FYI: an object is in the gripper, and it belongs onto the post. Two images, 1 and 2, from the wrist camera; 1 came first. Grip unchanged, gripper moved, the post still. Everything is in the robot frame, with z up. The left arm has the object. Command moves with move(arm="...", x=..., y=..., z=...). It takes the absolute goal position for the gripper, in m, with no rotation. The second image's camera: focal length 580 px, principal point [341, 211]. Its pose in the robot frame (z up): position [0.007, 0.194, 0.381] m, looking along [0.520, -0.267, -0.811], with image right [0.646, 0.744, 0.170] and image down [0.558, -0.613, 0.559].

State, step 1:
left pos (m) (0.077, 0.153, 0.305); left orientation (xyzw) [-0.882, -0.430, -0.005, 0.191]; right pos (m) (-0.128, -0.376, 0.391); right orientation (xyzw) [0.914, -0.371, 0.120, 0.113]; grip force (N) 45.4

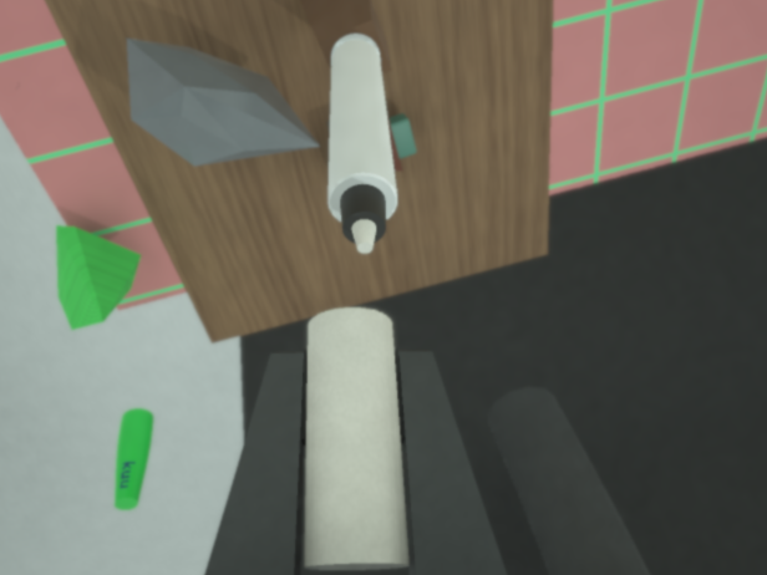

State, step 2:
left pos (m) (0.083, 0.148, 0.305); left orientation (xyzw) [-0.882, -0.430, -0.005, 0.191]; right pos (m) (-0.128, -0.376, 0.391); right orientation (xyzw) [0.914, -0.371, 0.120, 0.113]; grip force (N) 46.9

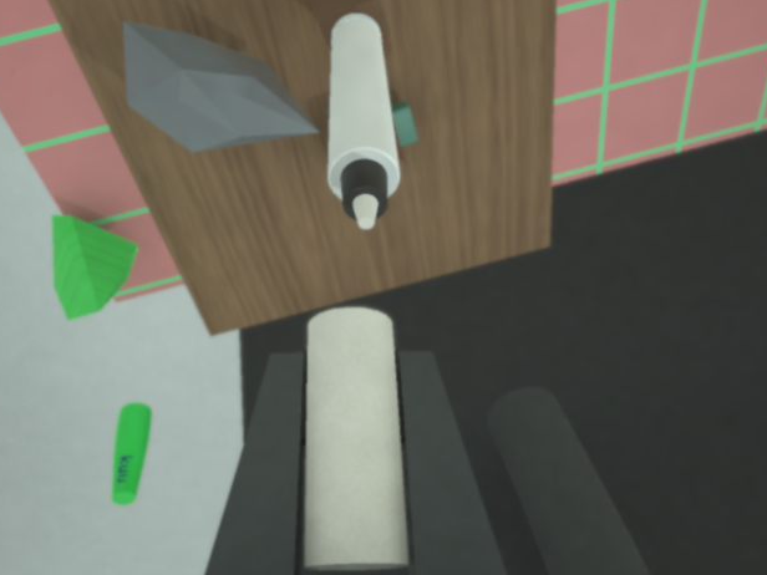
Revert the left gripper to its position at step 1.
move(arm="left", x=0.077, y=0.153, z=0.305)
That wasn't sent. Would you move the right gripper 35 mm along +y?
move(arm="right", x=-0.128, y=-0.341, z=0.391)
